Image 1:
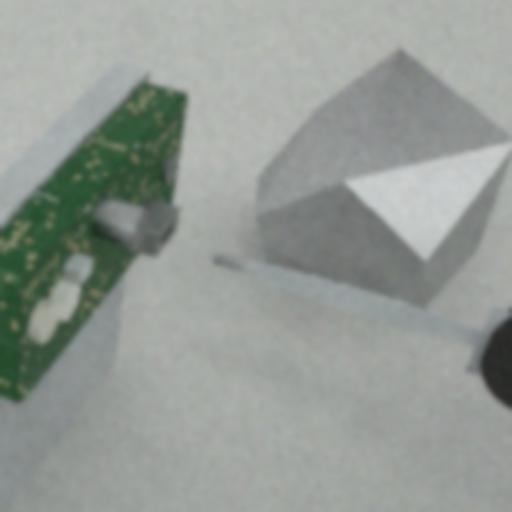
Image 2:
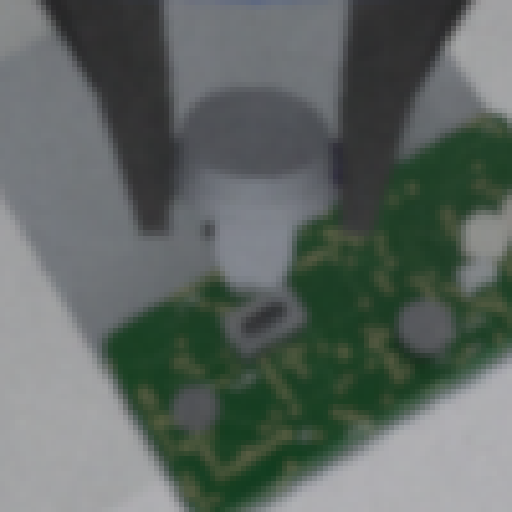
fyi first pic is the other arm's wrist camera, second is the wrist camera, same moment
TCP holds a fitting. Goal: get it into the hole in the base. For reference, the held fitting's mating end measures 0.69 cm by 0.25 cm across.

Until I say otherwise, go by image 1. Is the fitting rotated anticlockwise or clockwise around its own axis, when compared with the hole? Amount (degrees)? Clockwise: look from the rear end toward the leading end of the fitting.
34° clockwise
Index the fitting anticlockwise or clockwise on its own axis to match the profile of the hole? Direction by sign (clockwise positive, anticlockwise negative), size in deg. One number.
-34
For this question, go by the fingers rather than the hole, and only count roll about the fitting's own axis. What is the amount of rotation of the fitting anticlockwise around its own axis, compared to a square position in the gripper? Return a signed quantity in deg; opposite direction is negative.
-3
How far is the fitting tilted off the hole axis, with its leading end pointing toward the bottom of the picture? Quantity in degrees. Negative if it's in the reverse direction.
0
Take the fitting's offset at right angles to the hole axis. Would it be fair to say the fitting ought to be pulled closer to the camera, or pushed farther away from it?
pulled
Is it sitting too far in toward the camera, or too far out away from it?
Too far out away from it
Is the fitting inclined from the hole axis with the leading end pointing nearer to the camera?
No
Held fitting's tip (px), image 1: (217, 257)
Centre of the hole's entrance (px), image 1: (168, 232)
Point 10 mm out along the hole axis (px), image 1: (216, 248)
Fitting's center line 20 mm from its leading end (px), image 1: (319, 289)
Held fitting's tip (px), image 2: (255, 286)
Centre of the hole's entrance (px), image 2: (264, 318)
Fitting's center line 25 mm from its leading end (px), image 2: (254, 235)
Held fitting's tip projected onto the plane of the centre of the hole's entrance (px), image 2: (257, 306)
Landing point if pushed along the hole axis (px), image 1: (166, 241)
